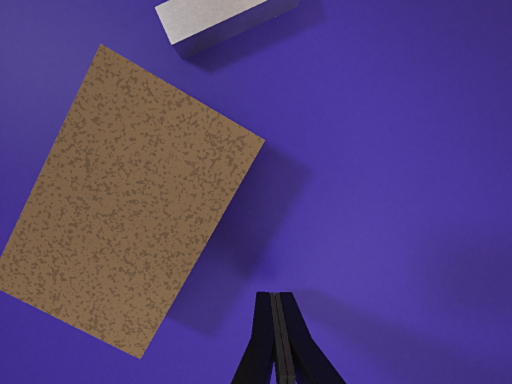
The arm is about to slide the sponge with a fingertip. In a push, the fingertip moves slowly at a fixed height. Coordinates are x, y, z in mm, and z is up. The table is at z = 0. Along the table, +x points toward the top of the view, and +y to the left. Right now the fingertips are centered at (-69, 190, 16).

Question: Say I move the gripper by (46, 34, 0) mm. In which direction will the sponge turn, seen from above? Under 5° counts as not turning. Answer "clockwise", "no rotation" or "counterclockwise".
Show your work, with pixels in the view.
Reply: The push goes from (274, 302) to (189, 193).
In the view, it goes mostly up.
The center of mass is at (139, 207).
The push's line passes right of the center of mass.
Pushing up, right of the center of mass, turns it counterclockwise.
Answer: counterclockwise

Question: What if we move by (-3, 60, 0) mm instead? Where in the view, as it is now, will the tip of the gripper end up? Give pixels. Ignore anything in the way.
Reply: (132, 308)

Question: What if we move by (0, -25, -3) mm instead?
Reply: (330, 298)
